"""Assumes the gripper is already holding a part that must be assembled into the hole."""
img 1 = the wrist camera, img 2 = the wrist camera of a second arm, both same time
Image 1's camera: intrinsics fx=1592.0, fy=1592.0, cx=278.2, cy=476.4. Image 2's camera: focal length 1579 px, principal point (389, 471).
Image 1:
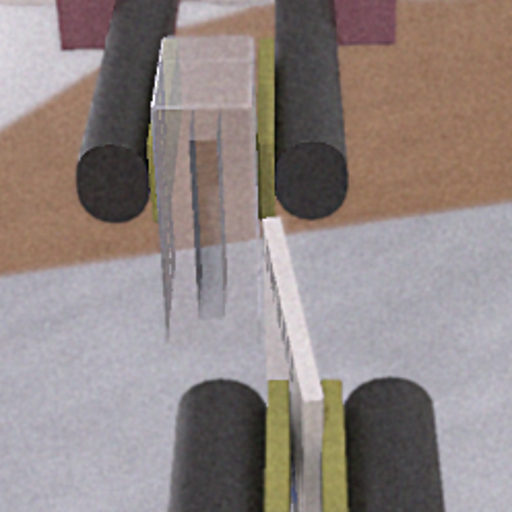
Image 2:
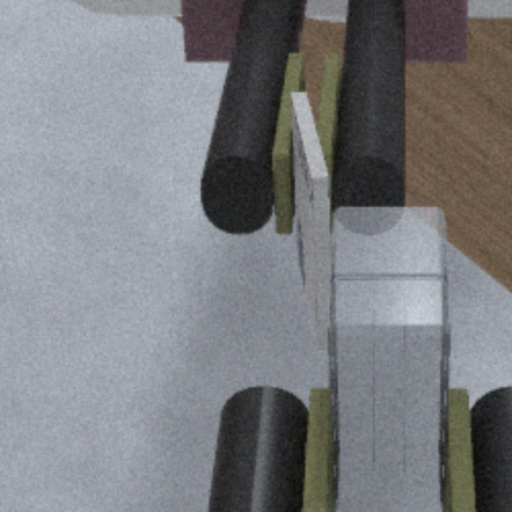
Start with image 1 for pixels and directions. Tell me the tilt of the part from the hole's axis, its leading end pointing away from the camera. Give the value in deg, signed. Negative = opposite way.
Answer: -7
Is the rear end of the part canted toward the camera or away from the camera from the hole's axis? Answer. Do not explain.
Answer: Away
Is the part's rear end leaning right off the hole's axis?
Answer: Yes
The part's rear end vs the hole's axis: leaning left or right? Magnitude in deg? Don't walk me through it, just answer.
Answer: Right, 8°
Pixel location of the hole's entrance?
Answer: (207, 233)
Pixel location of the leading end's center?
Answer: (272, 300)
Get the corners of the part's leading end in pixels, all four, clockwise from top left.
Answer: (261, 217), (280, 216), (282, 376), (266, 378)
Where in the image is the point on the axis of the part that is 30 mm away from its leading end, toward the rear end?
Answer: (310, 472)
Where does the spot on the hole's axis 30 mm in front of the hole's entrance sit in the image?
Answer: (197, 358)
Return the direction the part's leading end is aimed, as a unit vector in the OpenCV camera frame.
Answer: [-0.14, -0.69, 0.72]
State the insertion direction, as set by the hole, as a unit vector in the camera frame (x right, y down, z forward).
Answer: [0.00, -0.59, 0.81]
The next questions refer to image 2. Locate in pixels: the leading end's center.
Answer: (322, 267)
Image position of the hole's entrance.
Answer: (389, 332)
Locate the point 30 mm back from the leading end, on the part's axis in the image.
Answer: (302, 179)
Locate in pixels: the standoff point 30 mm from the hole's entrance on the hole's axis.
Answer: (389, 202)
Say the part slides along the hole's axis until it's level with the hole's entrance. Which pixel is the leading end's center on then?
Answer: (318, 339)
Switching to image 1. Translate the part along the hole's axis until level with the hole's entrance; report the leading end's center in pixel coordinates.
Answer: (273, 239)
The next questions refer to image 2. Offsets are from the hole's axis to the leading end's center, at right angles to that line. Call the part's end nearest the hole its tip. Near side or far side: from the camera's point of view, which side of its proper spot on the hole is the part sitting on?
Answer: Far side
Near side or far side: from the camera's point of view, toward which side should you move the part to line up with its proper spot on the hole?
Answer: Near side
